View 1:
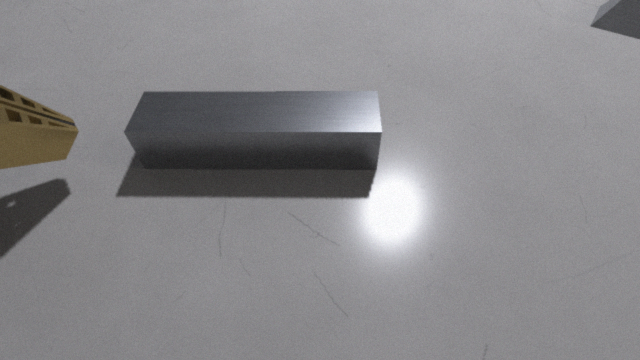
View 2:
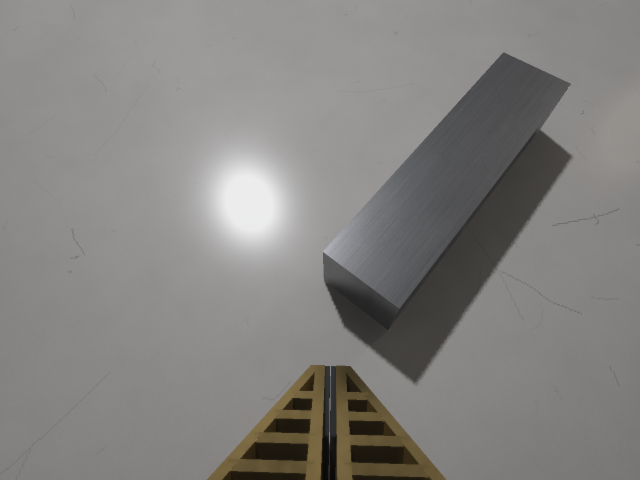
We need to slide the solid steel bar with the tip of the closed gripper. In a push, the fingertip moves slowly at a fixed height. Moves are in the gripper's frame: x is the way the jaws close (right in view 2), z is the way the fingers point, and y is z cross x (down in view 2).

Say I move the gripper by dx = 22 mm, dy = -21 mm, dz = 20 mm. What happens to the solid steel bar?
It slides along with almost no turn.
